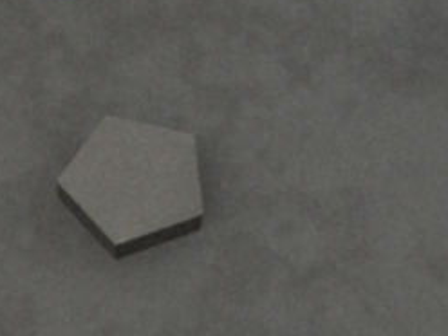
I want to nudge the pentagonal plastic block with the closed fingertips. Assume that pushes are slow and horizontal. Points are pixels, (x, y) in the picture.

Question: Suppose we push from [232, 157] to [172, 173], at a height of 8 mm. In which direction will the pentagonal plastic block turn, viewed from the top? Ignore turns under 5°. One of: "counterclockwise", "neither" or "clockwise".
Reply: neither
